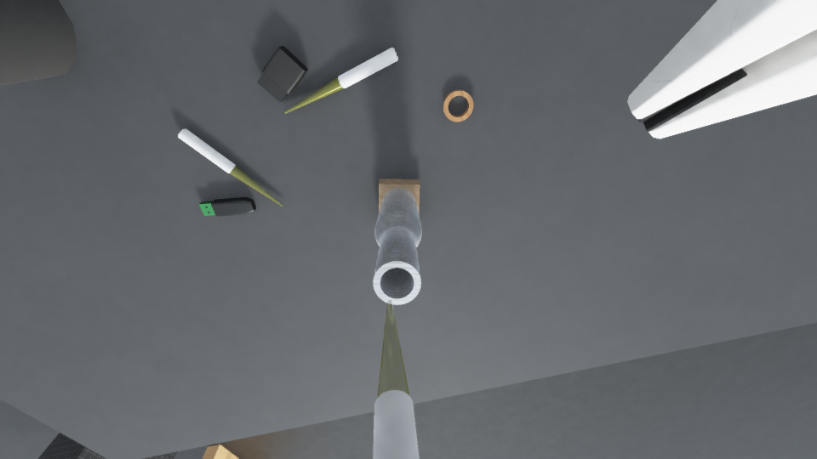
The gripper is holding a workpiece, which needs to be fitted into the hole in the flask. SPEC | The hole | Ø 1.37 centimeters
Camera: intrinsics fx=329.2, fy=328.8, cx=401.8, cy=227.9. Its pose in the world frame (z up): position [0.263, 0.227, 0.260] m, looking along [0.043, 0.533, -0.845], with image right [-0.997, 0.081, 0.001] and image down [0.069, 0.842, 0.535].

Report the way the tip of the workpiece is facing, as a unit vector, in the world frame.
[0.08, 0.27, -0.96]
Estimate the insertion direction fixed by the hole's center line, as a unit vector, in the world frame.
[0.03, 0.27, -0.96]
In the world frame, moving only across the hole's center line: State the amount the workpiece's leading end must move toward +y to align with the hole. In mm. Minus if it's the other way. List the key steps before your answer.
Move to the right ≈ 2.6 mm, along [-0.99, 0.13, 0.01]
Move away from the viewer ≈ -3.4 mm, along [0.13, 0.95, 0.27]
y: 2.6 × 0.13 + -3.4 × 0.95 = -2.9 mm
Answer: -2.9
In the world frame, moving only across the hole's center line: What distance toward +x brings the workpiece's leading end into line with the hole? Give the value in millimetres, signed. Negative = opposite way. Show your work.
Move to the right ≈ 2.6 mm, along [-0.99, 0.13, 0.01]
Move away from the viewer ≈ -3.4 mm, along [0.13, 0.95, 0.27]
x: 2.6 × -0.99 + -3.4 × 0.13 = -3.0 mm
Answer: -3.0
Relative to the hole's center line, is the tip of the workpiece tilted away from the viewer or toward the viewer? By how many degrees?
0°
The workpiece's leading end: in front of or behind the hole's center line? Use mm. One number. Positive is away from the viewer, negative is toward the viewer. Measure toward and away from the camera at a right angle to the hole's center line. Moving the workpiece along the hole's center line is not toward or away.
+3.4
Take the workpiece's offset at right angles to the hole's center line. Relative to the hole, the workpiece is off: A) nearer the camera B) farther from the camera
B
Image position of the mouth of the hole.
x=397, y=283
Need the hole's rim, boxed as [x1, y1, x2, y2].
[380, 267, 413, 298]
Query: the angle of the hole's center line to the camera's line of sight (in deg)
26
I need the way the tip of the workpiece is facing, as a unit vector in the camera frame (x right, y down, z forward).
[-0.06, -0.28, 0.96]
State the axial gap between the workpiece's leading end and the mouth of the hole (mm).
8.9
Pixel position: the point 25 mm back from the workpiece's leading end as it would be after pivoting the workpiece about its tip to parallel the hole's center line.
x=386, y=342
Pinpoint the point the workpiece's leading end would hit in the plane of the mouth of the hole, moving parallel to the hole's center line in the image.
x=390, y=290
